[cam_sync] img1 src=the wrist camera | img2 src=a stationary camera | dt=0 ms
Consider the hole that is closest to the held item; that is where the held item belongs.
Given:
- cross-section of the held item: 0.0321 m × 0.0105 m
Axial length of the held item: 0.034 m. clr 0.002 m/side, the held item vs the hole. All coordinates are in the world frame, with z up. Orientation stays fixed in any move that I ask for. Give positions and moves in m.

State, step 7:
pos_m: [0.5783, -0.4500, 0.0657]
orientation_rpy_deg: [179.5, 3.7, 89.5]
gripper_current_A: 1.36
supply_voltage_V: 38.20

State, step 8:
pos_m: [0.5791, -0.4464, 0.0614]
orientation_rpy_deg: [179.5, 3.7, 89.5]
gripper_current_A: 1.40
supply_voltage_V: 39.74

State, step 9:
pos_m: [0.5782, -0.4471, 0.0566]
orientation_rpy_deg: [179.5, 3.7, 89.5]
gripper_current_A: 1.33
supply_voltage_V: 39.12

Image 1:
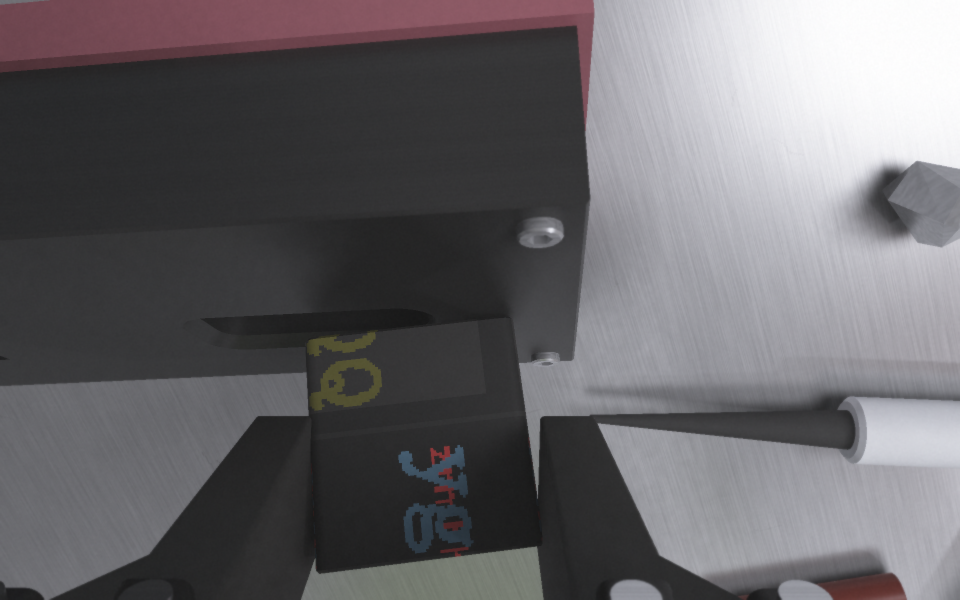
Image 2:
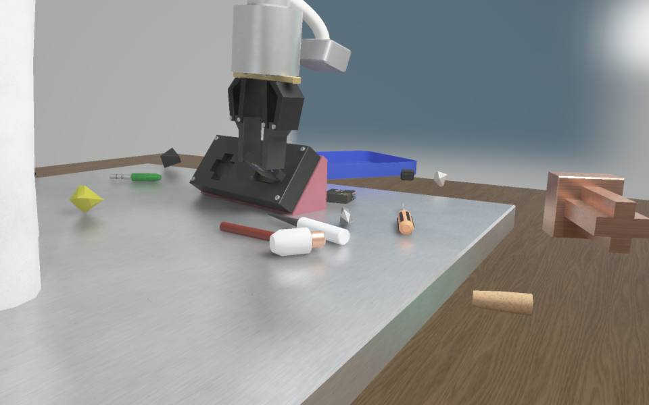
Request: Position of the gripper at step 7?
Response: [0.5783, -0.4500, 0.0657]
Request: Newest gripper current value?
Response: 1.33 A
